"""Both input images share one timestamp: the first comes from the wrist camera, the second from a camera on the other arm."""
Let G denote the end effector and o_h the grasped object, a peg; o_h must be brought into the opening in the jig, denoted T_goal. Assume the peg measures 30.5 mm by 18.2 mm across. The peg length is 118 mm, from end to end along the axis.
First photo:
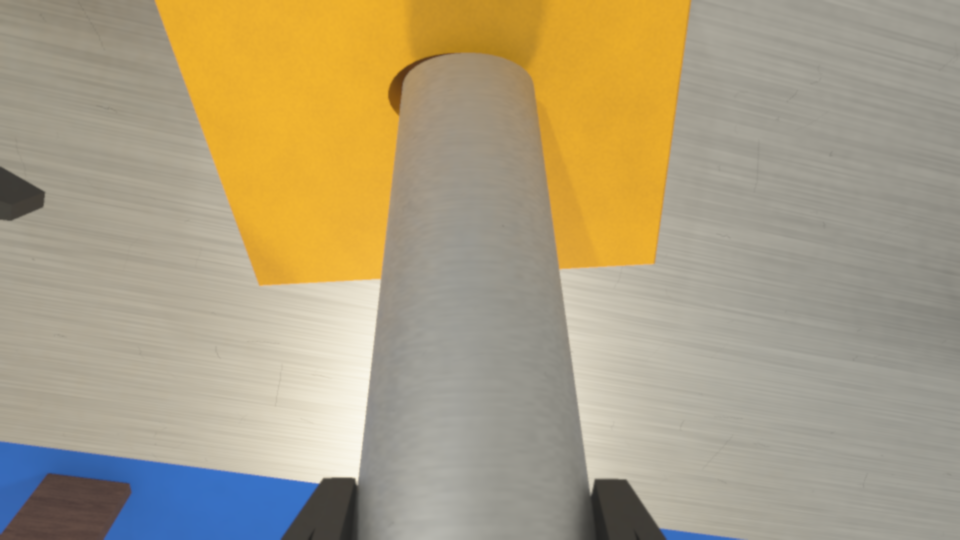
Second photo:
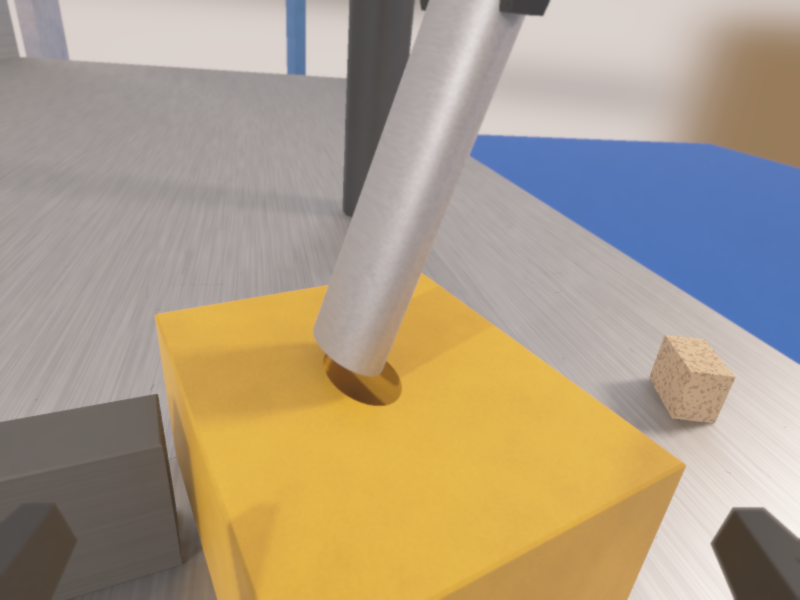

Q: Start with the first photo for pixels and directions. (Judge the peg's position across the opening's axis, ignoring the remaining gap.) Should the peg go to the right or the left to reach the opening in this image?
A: The left
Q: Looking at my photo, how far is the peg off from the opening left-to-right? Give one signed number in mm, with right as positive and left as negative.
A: +4 mm
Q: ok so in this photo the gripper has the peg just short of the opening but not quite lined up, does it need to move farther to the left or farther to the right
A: farther to the left
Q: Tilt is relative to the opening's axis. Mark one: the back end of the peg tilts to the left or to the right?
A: right
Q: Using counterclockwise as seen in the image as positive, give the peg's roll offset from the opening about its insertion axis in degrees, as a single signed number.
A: -4
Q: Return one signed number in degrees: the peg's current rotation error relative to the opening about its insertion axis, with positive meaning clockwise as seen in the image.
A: 4
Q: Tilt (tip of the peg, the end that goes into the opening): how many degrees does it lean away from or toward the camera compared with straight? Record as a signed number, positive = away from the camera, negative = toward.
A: -19°
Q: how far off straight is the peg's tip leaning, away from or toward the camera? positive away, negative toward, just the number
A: -19°
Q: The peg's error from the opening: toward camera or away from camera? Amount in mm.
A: Toward camera, 3 mm.
